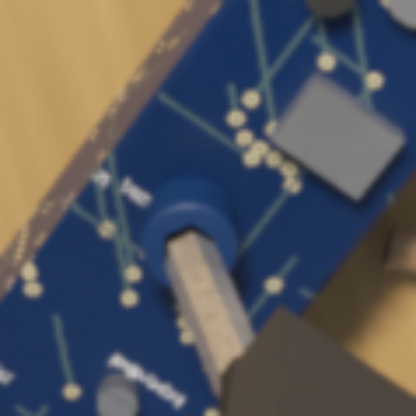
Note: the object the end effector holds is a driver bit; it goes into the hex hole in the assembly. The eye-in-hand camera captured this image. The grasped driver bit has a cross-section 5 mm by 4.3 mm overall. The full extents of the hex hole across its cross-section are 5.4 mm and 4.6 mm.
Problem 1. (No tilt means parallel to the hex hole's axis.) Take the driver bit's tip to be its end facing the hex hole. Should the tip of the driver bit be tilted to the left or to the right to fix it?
The tip should be tilted to the right.
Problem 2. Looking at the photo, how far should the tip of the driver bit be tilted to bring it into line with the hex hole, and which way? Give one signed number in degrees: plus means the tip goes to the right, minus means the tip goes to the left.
15°
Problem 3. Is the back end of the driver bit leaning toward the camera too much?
No
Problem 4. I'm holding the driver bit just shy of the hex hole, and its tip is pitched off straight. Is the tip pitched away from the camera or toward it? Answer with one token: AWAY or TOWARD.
TOWARD
